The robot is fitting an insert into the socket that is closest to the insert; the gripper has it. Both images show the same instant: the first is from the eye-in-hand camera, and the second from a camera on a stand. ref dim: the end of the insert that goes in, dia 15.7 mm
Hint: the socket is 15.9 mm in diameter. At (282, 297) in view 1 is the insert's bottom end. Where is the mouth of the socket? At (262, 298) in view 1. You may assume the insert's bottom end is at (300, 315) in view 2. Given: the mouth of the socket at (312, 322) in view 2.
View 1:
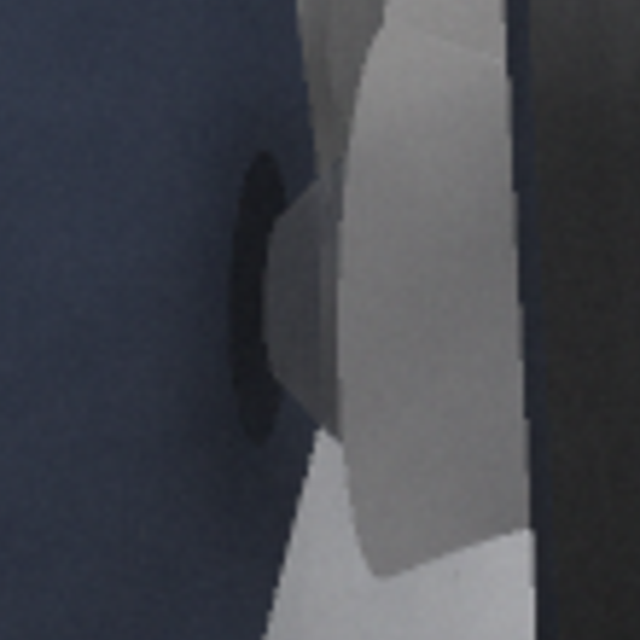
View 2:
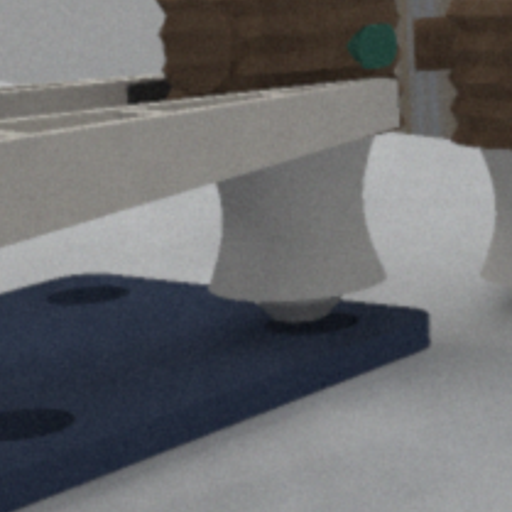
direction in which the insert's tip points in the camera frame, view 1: [-1.00, 0.00, 0.00]
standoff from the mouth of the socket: 1.5 mm
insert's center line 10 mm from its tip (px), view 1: (470, 297)
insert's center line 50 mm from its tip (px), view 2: (277, 3)
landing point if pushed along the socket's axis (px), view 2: (300, 324)
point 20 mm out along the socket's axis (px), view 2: (303, 202)
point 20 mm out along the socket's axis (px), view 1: (634, 298)
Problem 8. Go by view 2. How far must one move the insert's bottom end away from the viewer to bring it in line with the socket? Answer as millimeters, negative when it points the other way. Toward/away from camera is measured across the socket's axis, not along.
0.4
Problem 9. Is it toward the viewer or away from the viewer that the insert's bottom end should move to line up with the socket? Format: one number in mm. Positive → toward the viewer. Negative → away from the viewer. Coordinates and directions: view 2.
-0.4
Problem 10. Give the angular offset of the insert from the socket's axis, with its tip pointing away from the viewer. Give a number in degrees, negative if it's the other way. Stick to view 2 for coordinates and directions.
0
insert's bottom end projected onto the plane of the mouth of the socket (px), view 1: (254, 297)
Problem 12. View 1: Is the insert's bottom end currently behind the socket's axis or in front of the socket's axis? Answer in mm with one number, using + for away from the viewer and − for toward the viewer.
-1.9
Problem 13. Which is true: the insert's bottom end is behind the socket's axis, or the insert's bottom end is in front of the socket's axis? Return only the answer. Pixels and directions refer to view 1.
in front
